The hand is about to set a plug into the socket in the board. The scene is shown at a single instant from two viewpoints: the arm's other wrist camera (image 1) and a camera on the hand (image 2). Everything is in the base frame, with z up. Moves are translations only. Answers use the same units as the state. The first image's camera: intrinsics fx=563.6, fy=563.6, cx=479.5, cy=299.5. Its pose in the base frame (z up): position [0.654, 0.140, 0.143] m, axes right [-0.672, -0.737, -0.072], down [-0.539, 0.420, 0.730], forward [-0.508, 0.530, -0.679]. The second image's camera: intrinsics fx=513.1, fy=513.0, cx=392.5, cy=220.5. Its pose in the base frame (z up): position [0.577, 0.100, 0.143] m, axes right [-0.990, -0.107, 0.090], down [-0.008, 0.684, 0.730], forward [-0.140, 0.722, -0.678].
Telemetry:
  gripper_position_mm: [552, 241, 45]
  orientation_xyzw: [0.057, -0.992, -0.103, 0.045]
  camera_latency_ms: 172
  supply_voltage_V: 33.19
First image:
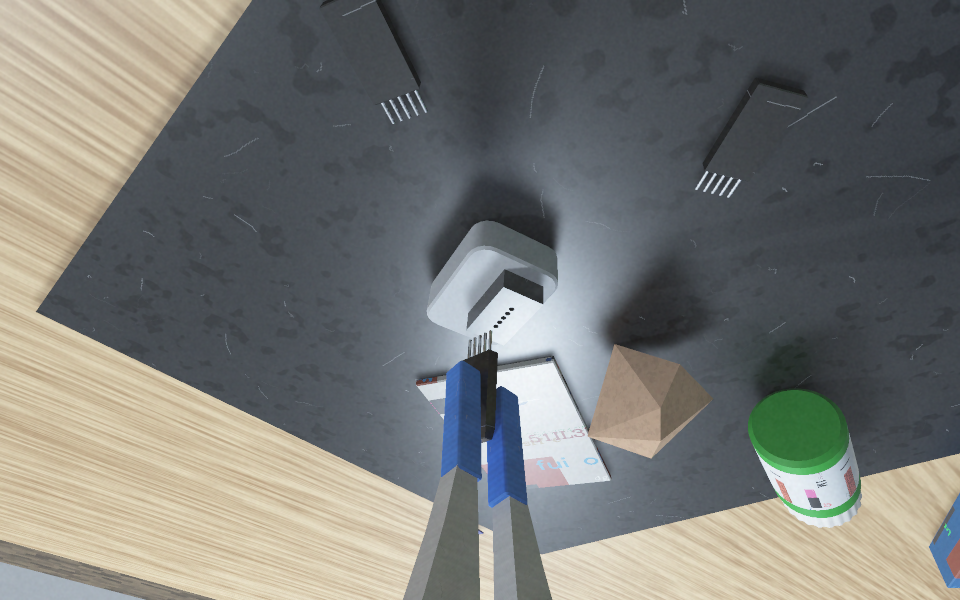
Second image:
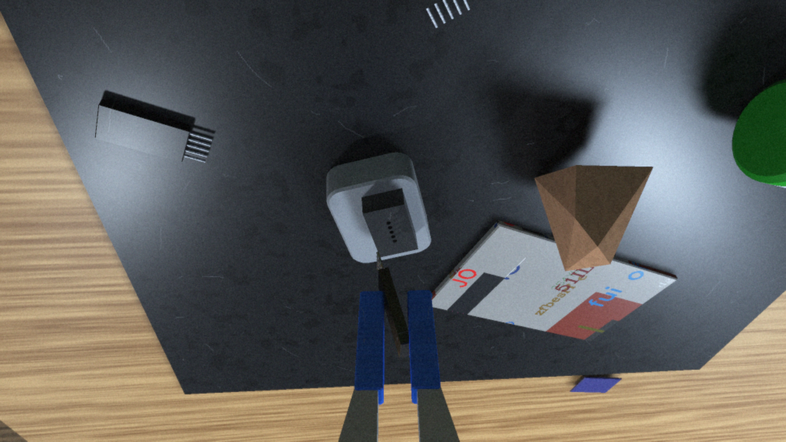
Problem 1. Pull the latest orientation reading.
[0.057, -0.992, -0.103, 0.045]

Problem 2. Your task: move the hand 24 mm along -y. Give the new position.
[552, 217, 45]
